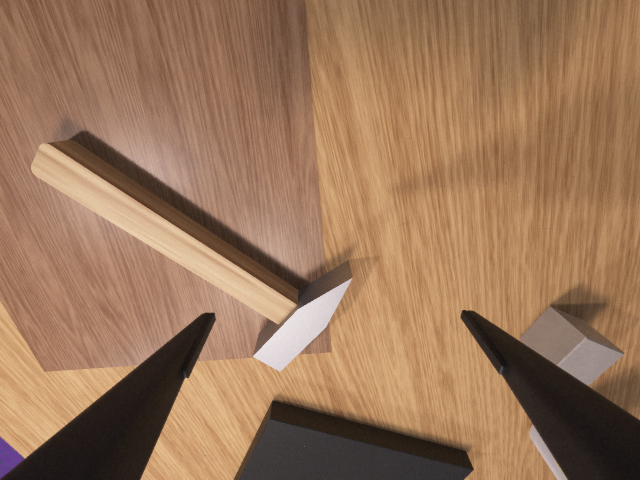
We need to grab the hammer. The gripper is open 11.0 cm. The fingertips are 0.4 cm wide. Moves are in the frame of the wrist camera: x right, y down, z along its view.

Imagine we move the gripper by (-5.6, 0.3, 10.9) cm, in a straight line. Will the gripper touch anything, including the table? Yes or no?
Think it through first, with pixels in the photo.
Path of the gripper's tip: (338, 314) to (261, 285)
Height above the table: 11.6 cm to 1.8 cm
After 10.9 cm, a finger hits the hammer at (337, 288).
Answer: Yes
